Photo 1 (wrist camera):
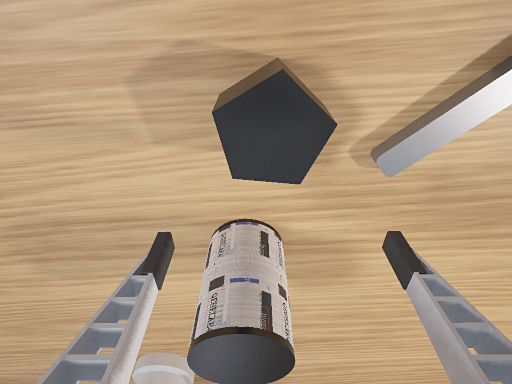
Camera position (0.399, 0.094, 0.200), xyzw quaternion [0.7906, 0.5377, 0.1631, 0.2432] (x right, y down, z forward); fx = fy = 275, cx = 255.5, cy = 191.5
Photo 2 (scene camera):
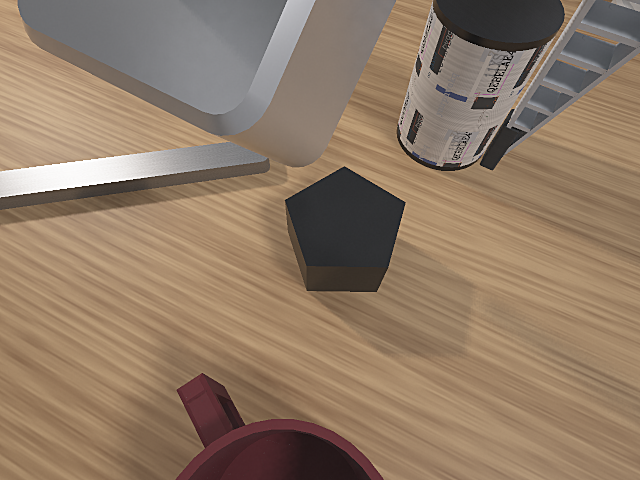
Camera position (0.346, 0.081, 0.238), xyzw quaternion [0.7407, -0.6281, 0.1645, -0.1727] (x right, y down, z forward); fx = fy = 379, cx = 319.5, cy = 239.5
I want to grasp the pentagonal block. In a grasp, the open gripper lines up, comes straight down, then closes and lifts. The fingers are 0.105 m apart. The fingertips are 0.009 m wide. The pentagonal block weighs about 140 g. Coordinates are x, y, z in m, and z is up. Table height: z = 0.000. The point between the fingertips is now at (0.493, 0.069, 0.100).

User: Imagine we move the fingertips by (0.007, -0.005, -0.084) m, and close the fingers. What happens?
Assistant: A finger catches its edge, and pushes it aside.

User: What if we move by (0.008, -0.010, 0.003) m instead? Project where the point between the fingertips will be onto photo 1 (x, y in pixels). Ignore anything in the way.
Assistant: (265, 258)

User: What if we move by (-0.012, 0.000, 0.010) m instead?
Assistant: (271, 237)

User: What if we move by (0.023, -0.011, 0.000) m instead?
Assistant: (273, 273)

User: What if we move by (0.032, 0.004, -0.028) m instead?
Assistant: (298, 241)

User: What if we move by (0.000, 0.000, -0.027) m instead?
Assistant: (275, 207)

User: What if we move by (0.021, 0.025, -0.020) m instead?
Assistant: (328, 228)

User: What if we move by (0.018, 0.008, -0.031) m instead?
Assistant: (296, 220)

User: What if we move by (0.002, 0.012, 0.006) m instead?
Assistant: (303, 244)
